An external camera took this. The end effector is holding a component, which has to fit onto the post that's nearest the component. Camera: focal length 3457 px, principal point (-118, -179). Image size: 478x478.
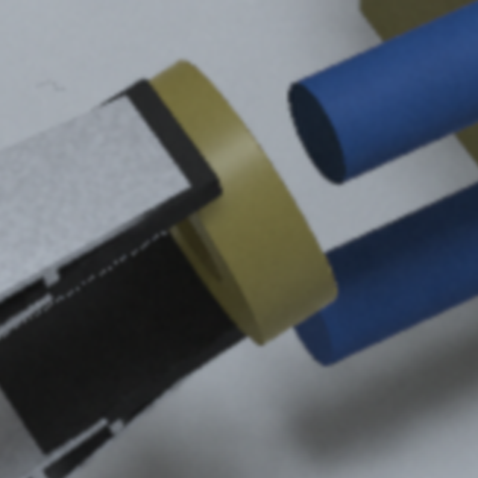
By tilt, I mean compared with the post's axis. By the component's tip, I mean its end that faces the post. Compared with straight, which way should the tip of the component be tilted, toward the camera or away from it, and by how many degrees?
Away from the camera, 10°
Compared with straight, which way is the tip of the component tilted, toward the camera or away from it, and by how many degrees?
Toward the camera, 10°
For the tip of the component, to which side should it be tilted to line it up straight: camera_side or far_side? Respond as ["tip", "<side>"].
["tip", "far_side"]
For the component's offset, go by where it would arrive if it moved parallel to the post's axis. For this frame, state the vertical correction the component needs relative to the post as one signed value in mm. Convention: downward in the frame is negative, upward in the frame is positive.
+2.6 mm
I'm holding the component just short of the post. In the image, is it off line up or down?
down
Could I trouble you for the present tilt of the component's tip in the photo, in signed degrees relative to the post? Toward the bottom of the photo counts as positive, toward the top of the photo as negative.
-8°
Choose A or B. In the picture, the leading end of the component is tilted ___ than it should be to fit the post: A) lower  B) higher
B
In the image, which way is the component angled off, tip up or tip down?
Tip up
